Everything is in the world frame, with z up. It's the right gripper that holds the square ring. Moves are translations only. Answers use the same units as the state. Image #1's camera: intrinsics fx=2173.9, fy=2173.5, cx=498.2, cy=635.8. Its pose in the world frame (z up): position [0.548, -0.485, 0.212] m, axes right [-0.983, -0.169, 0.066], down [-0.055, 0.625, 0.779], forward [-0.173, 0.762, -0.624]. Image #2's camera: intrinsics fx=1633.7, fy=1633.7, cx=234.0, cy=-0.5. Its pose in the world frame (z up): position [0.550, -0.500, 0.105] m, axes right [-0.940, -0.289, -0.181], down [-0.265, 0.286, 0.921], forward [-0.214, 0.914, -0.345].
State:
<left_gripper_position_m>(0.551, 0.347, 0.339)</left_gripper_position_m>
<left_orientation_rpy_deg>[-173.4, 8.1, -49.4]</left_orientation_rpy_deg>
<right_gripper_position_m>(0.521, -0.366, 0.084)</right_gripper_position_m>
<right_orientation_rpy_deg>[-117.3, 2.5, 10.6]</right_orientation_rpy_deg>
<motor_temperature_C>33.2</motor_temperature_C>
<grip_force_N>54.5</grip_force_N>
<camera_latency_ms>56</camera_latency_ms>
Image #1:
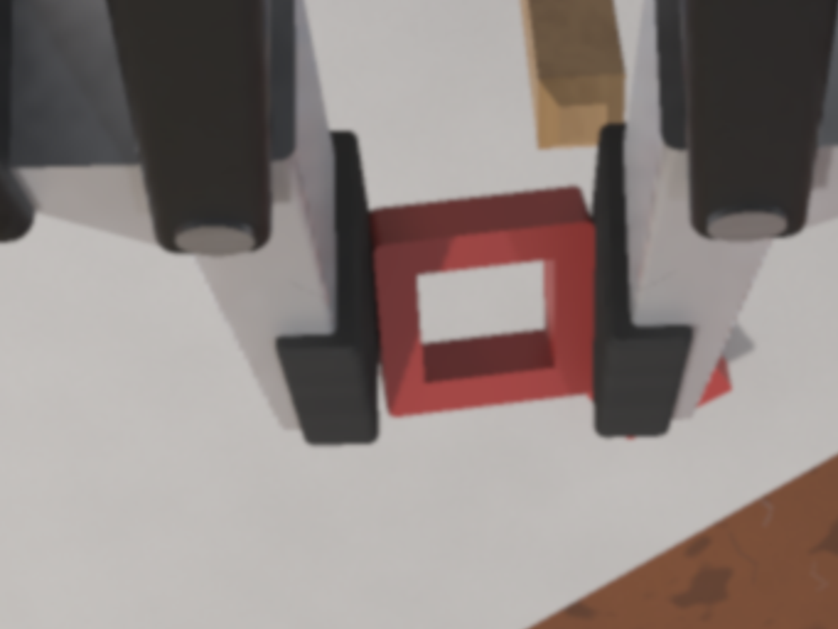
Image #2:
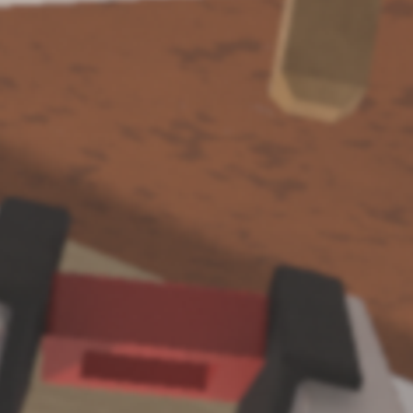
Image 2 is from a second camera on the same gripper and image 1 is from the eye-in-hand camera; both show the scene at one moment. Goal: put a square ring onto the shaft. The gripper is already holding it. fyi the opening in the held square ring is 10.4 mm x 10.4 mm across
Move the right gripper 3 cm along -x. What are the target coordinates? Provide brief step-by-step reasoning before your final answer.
Now at (0.521, -0.366, 0.084)
Move by (-0.030, 0.000, 0.000)
x: 0.521 - 0.030 = 0.491
y: -0.366 + 0.000 = -0.366
z: 0.084 + 0.000 = 0.084
=> (0.491, -0.366, 0.084)
